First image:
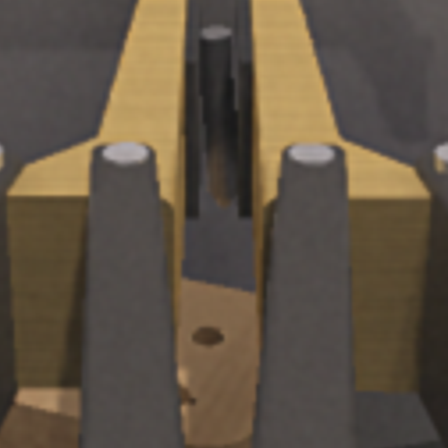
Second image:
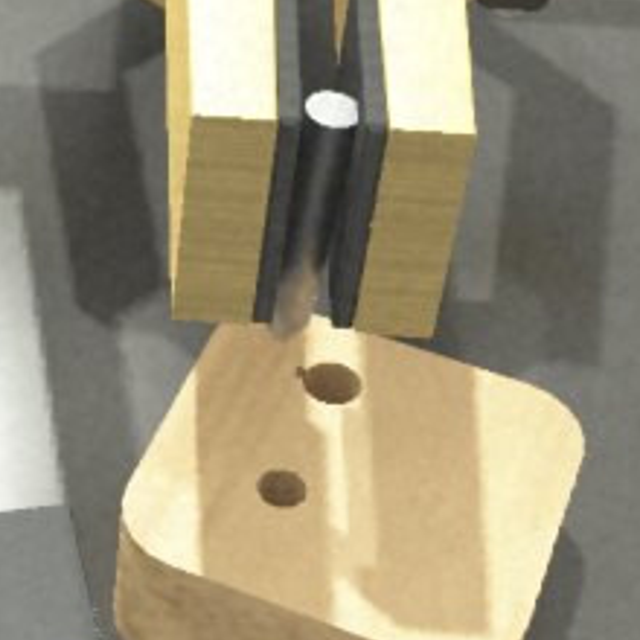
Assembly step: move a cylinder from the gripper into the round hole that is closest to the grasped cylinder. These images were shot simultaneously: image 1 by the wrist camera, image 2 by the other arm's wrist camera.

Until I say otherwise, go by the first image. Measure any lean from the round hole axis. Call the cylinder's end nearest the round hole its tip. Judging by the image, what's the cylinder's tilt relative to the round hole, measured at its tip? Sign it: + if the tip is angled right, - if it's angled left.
3.2°

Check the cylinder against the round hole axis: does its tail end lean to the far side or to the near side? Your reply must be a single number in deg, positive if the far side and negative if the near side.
0.0

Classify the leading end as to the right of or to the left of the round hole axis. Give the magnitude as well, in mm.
Right, 2 mm
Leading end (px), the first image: [224, 204]
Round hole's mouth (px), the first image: [208, 335]
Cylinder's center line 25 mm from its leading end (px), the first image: [215, 46]
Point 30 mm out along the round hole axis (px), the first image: [207, 157]
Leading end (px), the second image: [281, 335]
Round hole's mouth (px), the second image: [282, 487]
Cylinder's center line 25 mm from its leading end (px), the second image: [329, 128]
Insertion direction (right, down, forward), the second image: [-0.05, 0.75, 0.66]
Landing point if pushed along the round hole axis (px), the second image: [258, 489]
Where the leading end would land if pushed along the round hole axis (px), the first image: [224, 333]
